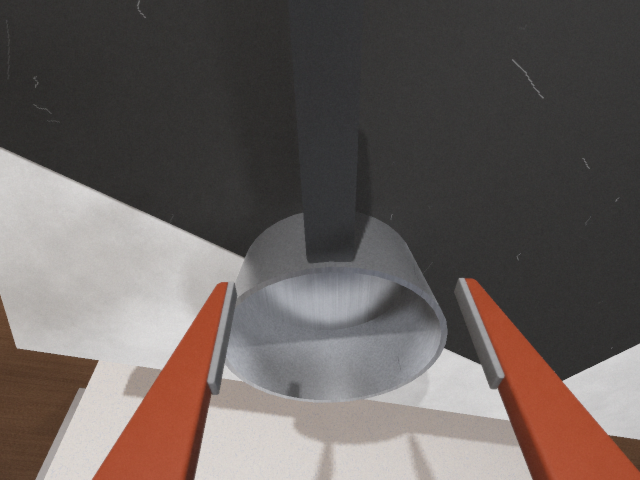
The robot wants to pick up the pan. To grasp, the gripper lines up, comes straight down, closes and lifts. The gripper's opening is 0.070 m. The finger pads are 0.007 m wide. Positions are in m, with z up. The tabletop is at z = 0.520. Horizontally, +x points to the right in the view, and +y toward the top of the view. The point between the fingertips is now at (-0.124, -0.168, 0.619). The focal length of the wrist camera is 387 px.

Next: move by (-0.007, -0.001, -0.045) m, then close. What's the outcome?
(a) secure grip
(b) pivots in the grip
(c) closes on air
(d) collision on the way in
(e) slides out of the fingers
c

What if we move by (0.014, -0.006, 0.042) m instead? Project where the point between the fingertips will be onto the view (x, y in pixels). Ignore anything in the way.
(412, 428)

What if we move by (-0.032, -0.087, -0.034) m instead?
(274, 351)
